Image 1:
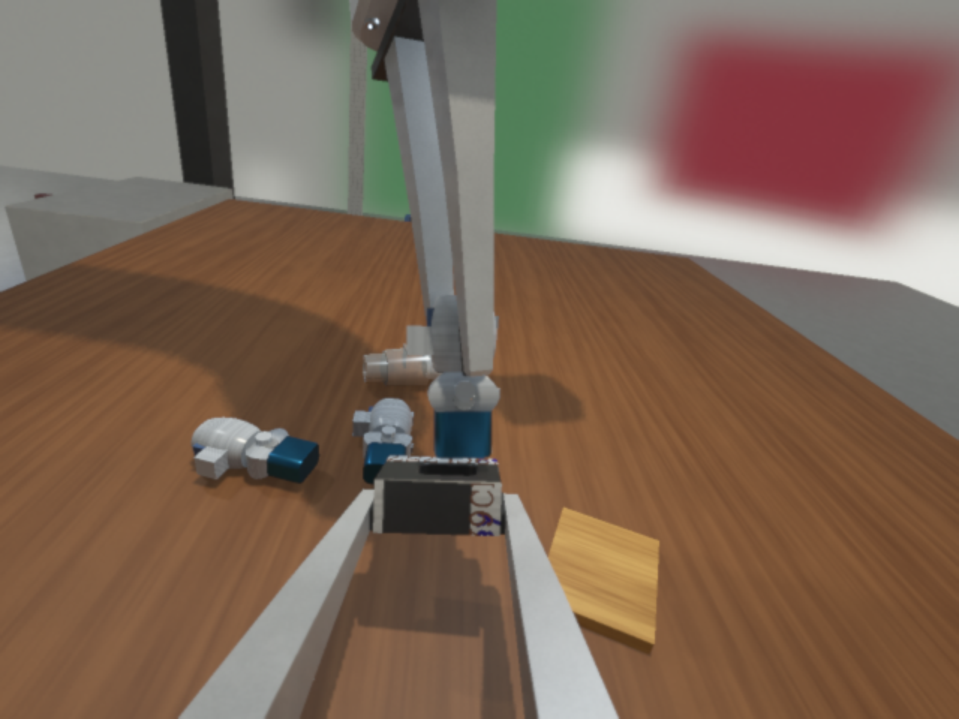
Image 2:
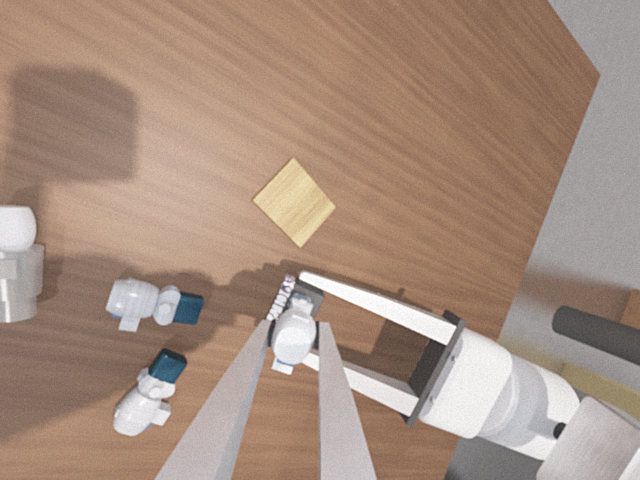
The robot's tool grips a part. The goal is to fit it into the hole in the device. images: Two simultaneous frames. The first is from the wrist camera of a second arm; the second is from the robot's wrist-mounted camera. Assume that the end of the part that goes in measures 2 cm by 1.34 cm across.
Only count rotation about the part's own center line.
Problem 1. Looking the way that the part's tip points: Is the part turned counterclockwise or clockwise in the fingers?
Clockwise
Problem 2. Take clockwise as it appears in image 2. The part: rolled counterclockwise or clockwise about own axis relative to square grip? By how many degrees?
Clockwise, 17 deg
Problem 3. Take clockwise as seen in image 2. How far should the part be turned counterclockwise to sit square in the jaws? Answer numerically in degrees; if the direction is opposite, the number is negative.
17
